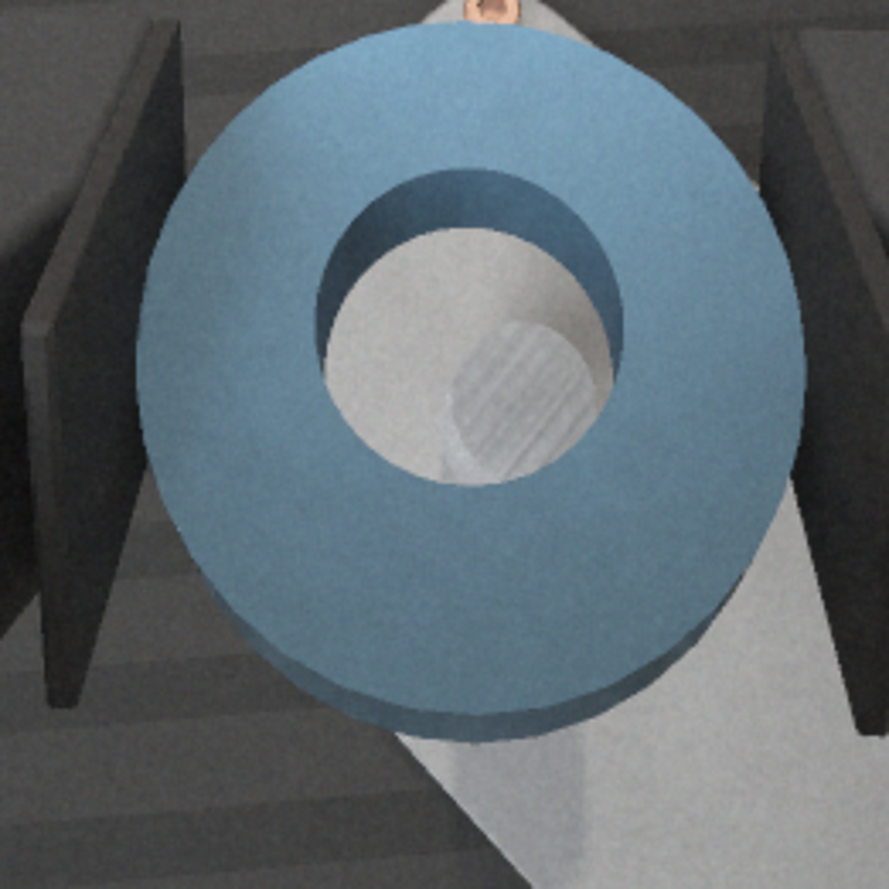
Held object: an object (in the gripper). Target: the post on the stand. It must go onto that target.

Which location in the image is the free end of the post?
x=523, y=399
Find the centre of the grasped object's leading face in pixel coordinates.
x=468, y=369
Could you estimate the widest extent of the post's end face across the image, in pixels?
161 px
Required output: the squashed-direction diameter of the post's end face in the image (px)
143 px
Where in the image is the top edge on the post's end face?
x=521, y=321
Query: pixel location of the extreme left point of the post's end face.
x=451, y=399
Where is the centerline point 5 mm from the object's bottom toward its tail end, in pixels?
x=468, y=338
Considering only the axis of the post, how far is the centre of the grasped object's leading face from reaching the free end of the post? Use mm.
Hard to tell when looking along the axis: probably 40 to 55 mm. A look from the side would settle it.
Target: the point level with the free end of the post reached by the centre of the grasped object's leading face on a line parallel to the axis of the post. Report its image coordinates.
x=444, y=429
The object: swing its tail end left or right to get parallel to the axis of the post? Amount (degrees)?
Right, 2 deg
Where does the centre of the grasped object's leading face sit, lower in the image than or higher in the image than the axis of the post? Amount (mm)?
Lower, 2.3 mm
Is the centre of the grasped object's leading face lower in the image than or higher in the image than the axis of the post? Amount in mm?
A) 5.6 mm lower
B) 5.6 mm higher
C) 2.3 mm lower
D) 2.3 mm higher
C
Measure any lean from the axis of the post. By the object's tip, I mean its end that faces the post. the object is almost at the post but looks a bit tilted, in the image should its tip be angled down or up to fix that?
its tip should be angled up.
